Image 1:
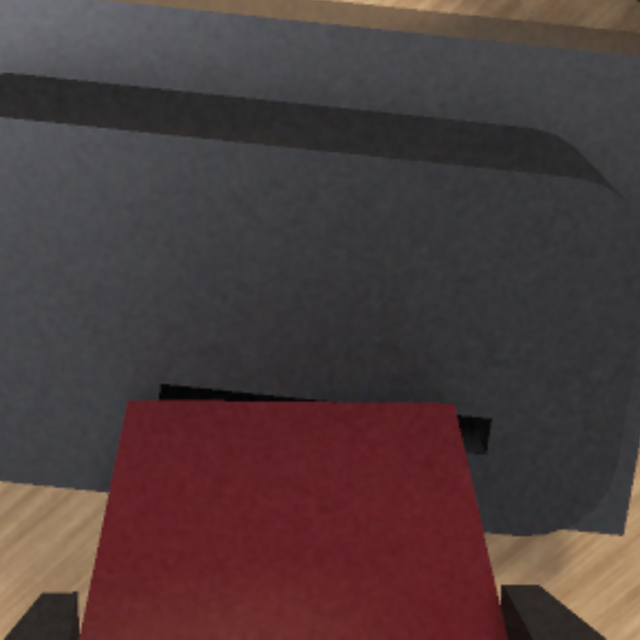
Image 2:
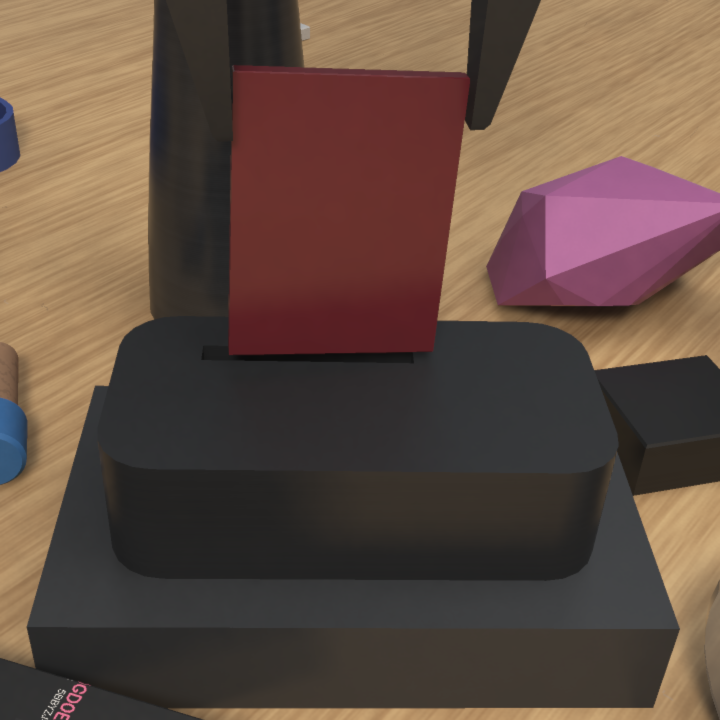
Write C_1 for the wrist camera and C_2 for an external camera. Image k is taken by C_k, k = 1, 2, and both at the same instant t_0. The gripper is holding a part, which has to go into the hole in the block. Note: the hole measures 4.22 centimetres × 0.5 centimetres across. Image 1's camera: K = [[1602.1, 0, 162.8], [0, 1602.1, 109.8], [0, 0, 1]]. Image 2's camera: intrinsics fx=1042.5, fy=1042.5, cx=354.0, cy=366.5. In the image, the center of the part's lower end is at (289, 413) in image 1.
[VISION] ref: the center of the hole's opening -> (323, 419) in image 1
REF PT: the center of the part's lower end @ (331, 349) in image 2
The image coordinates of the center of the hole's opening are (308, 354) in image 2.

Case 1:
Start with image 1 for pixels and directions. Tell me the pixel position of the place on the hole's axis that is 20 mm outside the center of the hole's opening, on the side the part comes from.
(336, 489)
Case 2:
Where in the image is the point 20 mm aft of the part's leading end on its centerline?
(290, 493)
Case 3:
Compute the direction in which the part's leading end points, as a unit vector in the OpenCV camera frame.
[0.07, -0.27, 0.96]
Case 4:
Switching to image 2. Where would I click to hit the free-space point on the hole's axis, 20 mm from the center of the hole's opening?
(309, 268)
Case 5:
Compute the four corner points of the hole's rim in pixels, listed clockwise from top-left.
(203, 345), (412, 348), (414, 363), (201, 360)
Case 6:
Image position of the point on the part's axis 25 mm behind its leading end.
(340, 234)
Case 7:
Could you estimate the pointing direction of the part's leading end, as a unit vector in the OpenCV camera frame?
[-0.08, 0.84, 0.53]
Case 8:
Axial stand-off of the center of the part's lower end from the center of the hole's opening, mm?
2 mm
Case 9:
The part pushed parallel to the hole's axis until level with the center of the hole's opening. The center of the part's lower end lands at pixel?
(331, 358)
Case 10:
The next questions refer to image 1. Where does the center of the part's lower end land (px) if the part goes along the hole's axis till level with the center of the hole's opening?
(288, 406)
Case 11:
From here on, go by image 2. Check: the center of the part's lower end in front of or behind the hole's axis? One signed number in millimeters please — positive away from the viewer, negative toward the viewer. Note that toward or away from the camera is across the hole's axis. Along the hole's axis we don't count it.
-1
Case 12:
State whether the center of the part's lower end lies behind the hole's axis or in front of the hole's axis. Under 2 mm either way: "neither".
neither
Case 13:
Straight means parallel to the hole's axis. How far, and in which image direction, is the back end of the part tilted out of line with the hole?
2.2° to the right
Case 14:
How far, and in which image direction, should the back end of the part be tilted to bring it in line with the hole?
2.2° to the left
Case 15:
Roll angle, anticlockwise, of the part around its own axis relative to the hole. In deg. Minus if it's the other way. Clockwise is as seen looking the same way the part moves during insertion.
+7.0
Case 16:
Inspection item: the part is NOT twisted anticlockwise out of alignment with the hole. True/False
False
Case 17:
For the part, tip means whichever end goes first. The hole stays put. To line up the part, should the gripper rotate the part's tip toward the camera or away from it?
Rotate the tip 3.9° away from the camera.
